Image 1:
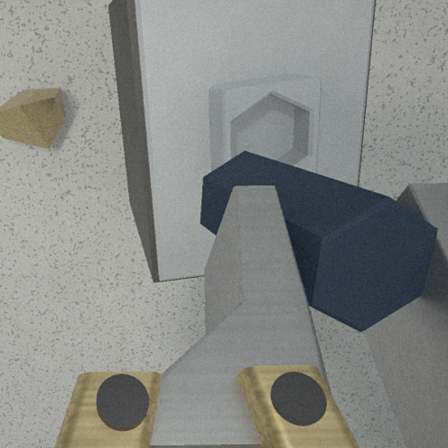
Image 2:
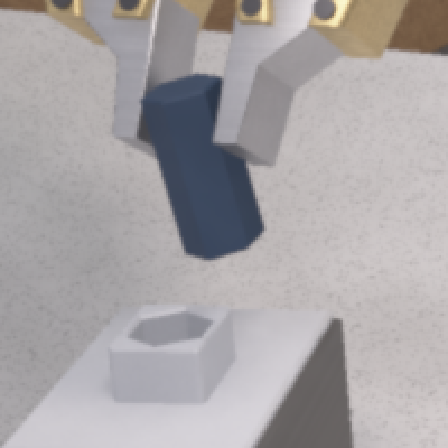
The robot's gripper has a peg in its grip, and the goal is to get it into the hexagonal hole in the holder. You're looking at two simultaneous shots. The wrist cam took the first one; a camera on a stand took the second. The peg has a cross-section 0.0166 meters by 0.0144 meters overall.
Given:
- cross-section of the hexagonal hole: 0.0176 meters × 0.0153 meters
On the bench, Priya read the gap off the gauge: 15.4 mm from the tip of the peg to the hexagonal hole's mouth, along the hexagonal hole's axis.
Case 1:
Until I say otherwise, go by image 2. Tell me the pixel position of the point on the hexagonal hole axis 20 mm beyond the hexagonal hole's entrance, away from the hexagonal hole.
[160, 232]
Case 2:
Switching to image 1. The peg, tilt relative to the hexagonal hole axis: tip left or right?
Left
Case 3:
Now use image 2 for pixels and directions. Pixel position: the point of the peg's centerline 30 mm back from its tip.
[185, 104]
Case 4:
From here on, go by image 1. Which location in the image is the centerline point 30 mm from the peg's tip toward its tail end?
[354, 257]
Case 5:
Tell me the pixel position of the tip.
[238, 197]
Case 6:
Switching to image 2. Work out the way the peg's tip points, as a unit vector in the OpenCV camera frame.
[0.23, 0.94, 0.25]
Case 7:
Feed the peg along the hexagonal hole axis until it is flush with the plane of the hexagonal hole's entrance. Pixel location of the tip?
[233, 315]
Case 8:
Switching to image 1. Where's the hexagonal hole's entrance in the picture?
[271, 140]
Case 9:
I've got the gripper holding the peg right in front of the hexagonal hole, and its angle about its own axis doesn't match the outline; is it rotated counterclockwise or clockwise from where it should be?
It's rotated 7° clockwise from where it should be.
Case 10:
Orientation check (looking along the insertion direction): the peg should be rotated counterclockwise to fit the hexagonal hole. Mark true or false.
True
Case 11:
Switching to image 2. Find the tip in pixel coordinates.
[225, 244]
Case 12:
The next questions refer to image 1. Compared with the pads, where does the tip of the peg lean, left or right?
Left
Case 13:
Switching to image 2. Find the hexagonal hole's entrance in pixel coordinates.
[170, 326]
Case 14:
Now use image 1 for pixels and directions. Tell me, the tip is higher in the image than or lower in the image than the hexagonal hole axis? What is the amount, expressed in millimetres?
Lower, 7.1 mm
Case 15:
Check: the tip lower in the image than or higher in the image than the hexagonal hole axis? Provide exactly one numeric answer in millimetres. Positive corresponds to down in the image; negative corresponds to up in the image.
7.1
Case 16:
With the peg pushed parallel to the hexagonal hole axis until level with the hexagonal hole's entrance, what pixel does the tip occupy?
[216, 174]
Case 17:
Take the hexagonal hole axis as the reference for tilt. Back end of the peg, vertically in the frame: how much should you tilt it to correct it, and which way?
3°, down
